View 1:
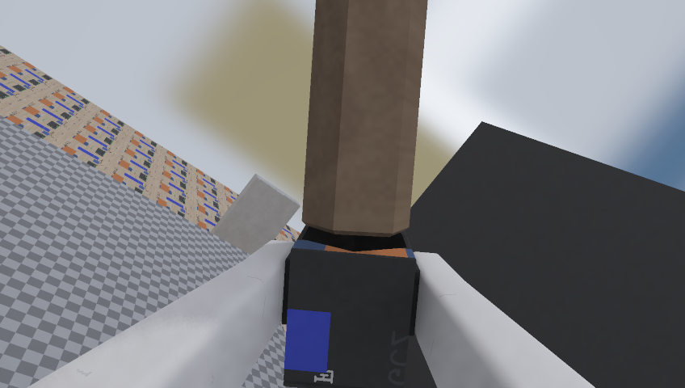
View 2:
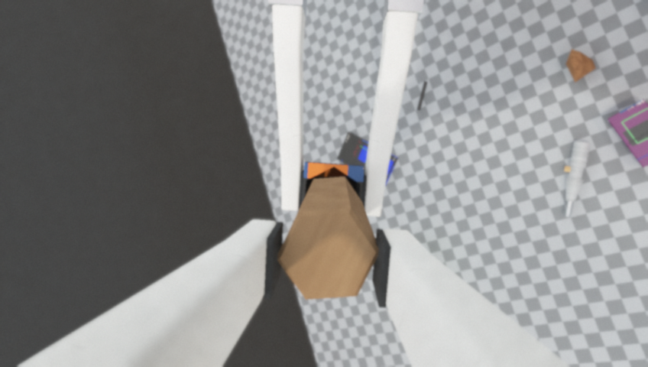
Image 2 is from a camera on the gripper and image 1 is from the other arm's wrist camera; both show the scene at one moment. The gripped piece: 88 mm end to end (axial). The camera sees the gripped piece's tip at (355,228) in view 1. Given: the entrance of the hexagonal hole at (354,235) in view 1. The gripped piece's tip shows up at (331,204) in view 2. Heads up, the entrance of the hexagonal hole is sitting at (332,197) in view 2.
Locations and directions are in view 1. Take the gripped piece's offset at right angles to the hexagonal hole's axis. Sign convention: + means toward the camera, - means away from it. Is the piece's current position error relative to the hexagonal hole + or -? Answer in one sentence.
The error is -.
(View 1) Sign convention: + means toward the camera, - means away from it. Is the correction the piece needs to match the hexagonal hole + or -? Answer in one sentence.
The correction is +.
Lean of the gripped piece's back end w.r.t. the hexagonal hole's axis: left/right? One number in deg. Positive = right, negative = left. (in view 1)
0
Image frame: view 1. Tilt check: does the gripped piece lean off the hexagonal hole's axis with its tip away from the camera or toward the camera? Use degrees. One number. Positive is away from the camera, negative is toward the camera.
-4
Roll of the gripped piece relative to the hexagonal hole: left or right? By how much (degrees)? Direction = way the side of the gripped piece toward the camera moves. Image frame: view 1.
Left, 22°
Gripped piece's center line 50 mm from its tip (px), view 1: (368,51)
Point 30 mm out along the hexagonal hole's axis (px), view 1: (363,128)
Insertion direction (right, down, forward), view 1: [-0.07, 0.99, 0.15]
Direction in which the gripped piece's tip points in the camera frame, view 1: [-0.07, 0.99, 0.08]
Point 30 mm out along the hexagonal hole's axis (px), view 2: (331,203)
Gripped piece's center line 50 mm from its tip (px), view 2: (329,226)
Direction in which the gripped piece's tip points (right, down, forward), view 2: [0.03, -0.12, 0.99]
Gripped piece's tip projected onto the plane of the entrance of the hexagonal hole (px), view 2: (331,203)
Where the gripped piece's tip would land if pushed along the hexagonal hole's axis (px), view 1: (355,233)
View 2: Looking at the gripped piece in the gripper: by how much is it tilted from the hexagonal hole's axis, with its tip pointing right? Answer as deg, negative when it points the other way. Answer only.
0
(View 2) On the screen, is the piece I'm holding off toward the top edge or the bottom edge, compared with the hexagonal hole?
bottom
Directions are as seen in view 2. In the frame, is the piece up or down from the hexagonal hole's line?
It's down from the line in the frame.
